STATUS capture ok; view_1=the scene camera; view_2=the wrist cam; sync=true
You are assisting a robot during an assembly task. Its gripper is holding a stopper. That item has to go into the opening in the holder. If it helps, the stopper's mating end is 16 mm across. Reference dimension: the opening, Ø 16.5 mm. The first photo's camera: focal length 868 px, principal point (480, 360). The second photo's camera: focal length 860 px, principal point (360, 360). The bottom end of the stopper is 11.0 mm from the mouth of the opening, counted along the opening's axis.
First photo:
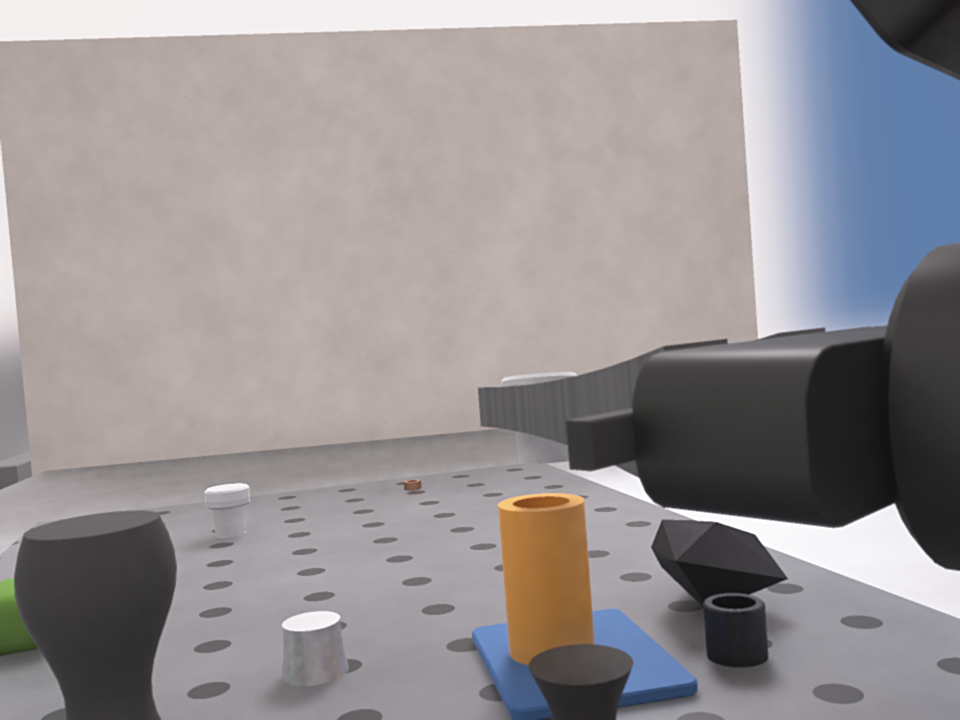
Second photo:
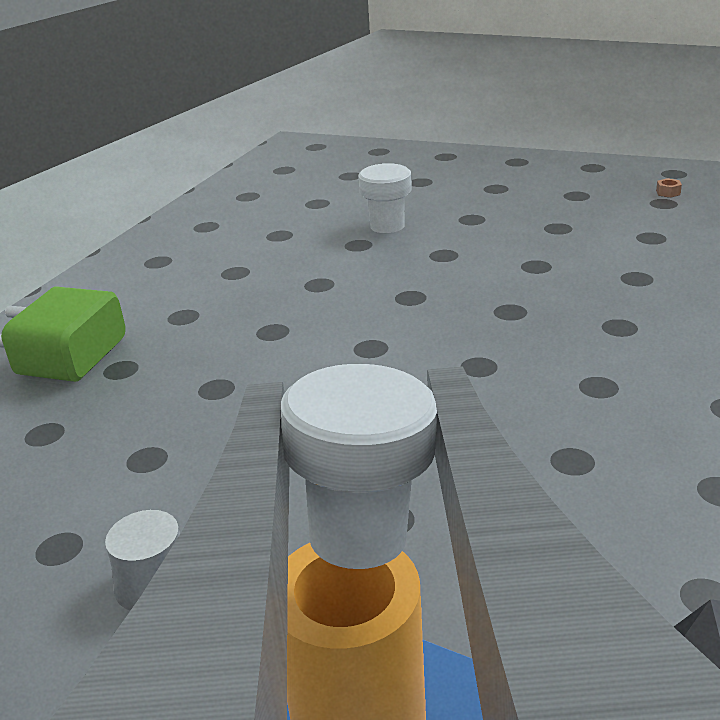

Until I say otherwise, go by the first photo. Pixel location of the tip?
(545, 462)

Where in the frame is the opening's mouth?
(541, 502)

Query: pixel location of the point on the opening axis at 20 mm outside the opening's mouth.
(535, 432)

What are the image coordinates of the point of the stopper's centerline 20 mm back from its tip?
(540, 392)

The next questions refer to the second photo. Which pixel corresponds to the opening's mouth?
(344, 586)

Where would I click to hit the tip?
(357, 536)

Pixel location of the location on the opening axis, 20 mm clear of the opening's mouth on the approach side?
(334, 492)

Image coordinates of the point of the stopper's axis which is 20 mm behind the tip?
(359, 426)

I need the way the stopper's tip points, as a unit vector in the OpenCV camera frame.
[-0.01, 0.89, 0.45]

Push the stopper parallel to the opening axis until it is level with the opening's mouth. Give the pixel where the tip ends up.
(362, 586)

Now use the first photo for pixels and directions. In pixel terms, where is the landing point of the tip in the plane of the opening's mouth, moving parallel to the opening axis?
(548, 500)

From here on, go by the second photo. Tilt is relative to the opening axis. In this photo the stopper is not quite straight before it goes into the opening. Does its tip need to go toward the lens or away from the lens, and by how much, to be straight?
Away from the lens, 5°

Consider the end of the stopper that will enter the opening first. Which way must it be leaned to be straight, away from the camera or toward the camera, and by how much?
Away from the camera, 5°

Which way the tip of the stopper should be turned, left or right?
It should be turned to the right.

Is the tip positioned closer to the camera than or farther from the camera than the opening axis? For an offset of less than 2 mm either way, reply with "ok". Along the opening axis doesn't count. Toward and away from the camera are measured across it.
ok
